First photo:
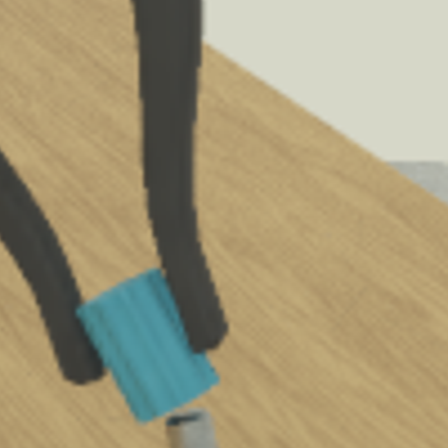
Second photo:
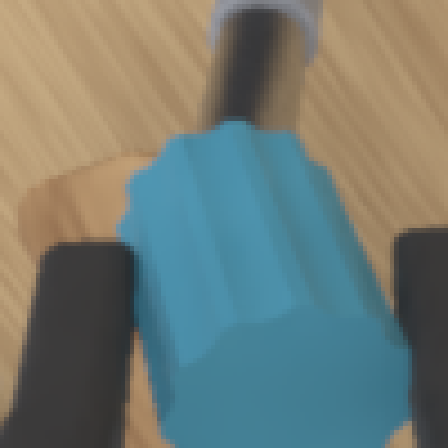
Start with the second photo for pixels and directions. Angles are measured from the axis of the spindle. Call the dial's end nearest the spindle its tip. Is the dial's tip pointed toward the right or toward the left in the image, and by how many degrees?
Toward the left, 15.6°
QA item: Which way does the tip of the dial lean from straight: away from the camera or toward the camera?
The tip leans 5.5° away from the camera.
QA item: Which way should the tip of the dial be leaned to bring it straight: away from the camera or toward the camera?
The tip should be leaned 5.5° toward the camera.
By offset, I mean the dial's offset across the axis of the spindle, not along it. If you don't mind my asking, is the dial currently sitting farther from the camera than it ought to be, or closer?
closer
